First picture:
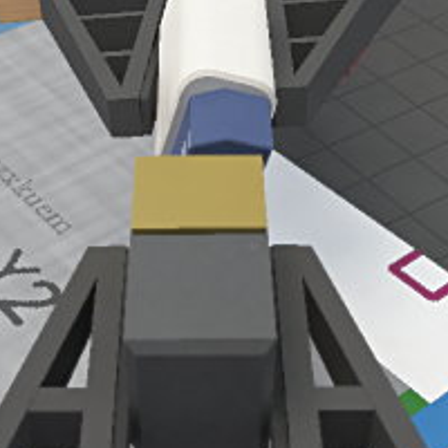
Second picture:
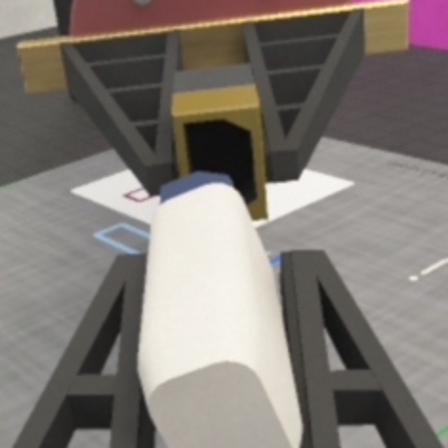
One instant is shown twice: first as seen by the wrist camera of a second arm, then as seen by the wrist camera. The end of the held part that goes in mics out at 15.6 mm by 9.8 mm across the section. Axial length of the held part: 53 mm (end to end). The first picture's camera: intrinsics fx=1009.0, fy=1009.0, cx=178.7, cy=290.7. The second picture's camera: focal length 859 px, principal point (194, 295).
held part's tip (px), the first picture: (216, 189)
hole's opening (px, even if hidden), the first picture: (199, 221)
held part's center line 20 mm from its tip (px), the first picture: (213, 99)
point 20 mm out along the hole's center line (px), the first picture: (198, 119)
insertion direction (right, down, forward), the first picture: [-0.01, 0.71, -0.71]
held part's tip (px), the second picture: (211, 218)
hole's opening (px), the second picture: (221, 169)
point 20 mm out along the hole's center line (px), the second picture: (225, 218)
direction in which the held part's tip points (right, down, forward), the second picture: [0.00, -0.48, 0.88]
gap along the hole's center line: 11 mm
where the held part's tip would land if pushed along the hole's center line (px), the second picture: (210, 192)
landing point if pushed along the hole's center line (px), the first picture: (217, 245)
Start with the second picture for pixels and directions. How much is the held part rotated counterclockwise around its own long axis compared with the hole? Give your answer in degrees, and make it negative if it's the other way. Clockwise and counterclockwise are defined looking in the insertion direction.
17
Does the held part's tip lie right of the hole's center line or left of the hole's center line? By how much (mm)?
2 mm left
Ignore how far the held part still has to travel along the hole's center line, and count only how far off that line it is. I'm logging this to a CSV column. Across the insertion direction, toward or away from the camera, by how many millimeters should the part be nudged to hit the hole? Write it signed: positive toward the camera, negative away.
4
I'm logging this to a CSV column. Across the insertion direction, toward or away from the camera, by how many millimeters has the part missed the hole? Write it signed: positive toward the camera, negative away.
-4
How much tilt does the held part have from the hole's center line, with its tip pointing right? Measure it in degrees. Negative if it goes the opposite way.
0
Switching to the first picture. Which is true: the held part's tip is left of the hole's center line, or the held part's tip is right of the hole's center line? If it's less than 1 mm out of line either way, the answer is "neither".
right
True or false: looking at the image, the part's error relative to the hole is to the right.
True
